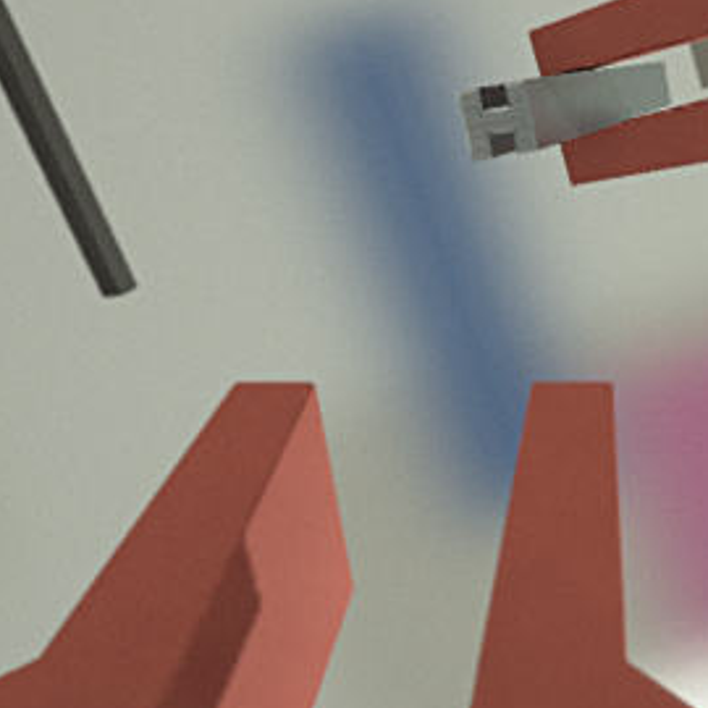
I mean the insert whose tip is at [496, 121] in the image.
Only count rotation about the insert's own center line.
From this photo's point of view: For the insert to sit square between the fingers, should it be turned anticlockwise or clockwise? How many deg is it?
anticlockwise, 5.0°
